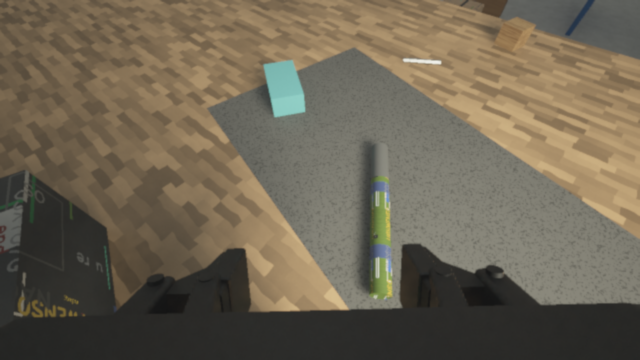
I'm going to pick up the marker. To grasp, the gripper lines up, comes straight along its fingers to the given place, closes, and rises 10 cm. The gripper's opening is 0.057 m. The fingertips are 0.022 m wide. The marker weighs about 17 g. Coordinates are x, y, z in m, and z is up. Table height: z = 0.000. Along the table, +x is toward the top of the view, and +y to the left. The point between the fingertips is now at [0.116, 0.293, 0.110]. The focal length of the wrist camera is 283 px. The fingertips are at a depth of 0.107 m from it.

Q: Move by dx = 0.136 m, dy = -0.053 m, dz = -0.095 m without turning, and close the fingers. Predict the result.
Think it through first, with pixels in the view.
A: Open fingertips: [350, 160] and [411, 158]
Their height above the table: 0.015 m
Way in: clear.
The fingers overlap it by 0.014 m from their tips.
Width at the pads: 0.016 m
Once gripped, the pads press on it about 10° from head-on.
Weight: about 17 g
Center of mass: [380, 209]
The pads can hold that.
Answer: It's held firmly, and lifts cleanly.

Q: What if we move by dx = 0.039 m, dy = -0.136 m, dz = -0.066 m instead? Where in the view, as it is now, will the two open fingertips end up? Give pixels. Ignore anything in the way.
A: [493, 245] and [583, 242]

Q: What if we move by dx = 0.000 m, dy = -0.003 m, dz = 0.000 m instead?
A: [256, 276] and [407, 273]

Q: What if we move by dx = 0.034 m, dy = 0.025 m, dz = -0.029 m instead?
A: [223, 228] and [330, 225]

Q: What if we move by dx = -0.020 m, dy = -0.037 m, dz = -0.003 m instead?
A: [348, 339] and [516, 335]

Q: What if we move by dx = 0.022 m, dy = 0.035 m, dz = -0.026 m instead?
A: [197, 249] and [311, 246]

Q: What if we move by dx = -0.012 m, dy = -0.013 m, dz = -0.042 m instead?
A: [291, 329] and [412, 326]

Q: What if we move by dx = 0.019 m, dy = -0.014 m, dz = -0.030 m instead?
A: [295, 257] and [409, 254]

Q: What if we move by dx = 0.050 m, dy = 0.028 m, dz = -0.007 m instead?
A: [212, 181] and [325, 177]
